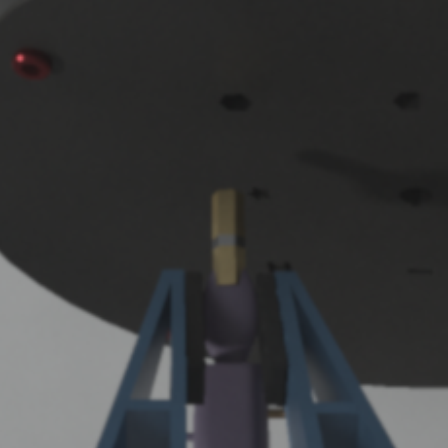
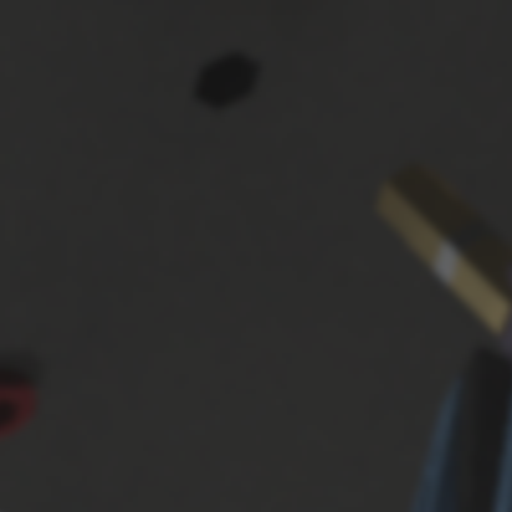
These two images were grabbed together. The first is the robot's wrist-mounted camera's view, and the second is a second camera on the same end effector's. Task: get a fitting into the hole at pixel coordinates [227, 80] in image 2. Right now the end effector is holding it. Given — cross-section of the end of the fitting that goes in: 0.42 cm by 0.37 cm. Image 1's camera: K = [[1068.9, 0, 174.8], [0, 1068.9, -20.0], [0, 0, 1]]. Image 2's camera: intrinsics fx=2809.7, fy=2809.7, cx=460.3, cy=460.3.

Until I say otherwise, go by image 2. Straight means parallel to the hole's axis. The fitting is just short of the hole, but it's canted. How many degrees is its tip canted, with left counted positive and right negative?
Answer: +12°

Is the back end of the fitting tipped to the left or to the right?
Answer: right

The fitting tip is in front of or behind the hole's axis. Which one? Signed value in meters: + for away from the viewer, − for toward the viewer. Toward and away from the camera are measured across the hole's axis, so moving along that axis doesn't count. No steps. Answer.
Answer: 0.006
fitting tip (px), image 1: (228, 193)
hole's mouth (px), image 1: (235, 102)
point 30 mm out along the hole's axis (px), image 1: (211, 321)
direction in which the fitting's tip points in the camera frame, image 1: [0.01, -0.86, 0.51]
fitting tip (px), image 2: (404, 188)
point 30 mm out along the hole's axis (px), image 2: (427, 441)
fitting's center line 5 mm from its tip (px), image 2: (453, 238)
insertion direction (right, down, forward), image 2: [-0.40, -0.72, 0.57]
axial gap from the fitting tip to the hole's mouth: 0.009 m
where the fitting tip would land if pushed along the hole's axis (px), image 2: (348, 94)
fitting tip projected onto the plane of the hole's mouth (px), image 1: (234, 138)

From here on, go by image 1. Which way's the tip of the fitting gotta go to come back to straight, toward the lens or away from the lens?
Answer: Away

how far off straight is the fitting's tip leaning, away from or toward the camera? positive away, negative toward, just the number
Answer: -10°
